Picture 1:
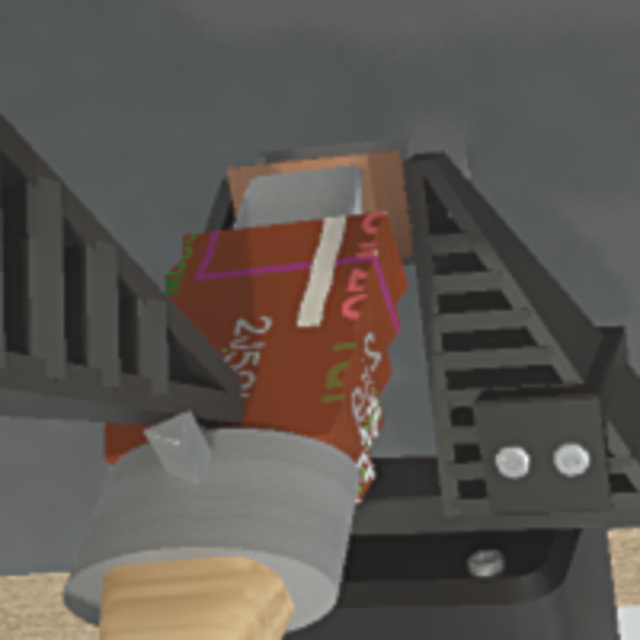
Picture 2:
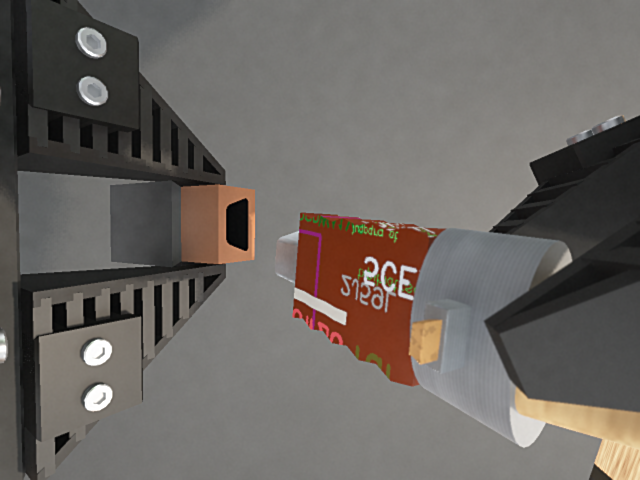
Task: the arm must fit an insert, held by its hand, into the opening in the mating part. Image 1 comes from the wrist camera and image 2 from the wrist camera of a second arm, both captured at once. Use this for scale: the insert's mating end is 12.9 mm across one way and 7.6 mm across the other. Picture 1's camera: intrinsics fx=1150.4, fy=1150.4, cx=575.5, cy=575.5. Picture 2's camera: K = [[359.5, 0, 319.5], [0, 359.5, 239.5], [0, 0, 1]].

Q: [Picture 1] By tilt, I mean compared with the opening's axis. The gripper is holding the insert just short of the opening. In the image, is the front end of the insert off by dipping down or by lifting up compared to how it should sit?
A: up
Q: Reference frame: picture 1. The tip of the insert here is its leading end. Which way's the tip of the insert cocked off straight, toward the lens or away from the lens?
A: Away
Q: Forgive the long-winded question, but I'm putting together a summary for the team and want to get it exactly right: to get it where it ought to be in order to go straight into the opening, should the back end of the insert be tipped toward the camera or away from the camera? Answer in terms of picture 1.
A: Away
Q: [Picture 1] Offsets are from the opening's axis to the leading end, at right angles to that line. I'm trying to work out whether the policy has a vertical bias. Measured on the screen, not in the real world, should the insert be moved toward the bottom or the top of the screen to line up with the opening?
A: Bottom
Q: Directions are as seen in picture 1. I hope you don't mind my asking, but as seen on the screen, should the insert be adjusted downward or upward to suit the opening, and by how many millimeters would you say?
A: Downward, 2 mm
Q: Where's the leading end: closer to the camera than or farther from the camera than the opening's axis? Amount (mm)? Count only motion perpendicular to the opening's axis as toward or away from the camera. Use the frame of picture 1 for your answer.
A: 8 mm closer
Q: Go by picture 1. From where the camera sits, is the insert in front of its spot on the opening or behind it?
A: in front
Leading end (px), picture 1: (315, 200)
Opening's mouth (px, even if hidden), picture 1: (305, 217)
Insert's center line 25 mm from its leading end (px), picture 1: (273, 341)
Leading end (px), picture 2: (289, 255)
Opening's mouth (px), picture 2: (237, 224)
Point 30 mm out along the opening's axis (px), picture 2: (347, 225)
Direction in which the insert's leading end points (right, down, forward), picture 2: [-0.54, -0.13, 0.83]
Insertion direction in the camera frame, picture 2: [-0.88, -0.03, 0.48]
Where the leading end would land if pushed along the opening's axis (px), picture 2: (244, 253)
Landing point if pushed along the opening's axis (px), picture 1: (357, 191)
